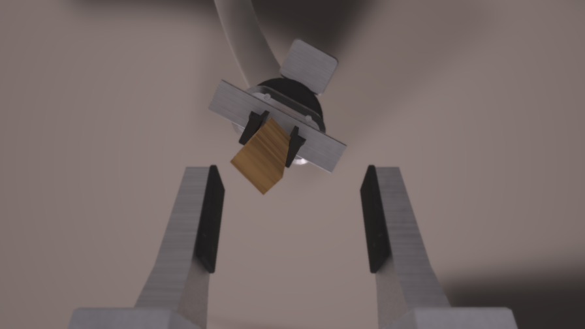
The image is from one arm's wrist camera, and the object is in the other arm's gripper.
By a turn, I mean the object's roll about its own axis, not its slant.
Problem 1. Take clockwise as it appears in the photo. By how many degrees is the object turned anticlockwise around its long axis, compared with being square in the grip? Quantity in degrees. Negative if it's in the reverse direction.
-19
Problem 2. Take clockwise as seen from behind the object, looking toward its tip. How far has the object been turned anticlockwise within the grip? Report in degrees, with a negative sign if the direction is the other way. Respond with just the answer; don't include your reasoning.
+19
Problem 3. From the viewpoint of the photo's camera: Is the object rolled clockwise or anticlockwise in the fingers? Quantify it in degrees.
clockwise, 19 degrees
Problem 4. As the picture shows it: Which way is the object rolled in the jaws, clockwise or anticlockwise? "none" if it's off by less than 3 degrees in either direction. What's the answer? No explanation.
clockwise
